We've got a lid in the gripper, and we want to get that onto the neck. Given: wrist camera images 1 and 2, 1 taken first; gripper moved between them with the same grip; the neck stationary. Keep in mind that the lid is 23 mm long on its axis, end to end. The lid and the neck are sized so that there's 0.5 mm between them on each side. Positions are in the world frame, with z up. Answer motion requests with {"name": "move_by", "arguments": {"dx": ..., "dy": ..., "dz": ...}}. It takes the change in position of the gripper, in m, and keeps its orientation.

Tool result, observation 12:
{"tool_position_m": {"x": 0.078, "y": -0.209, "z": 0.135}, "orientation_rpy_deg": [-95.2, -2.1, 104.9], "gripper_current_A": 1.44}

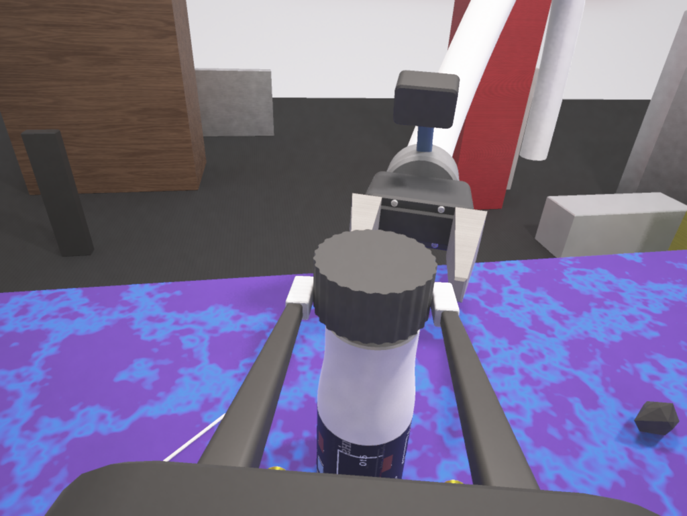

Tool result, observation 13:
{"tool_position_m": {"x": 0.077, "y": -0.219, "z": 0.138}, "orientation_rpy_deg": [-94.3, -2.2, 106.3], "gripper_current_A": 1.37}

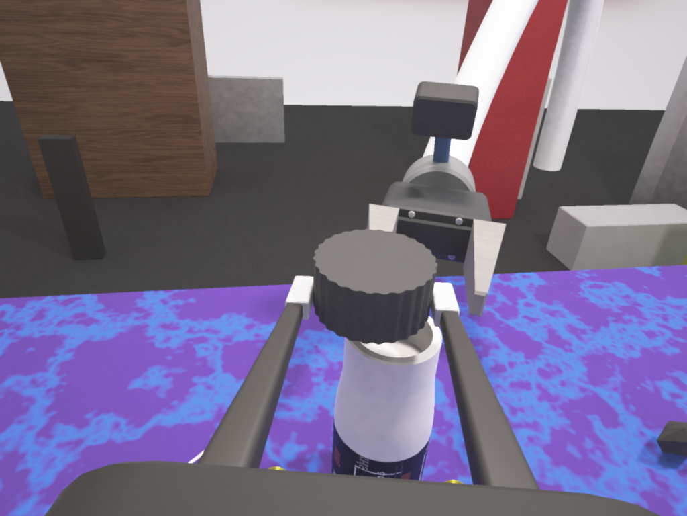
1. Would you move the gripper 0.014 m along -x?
{"name": "move_by", "arguments": {"dx": -0.014, "dy": 0.000, "dz": 0.000}}
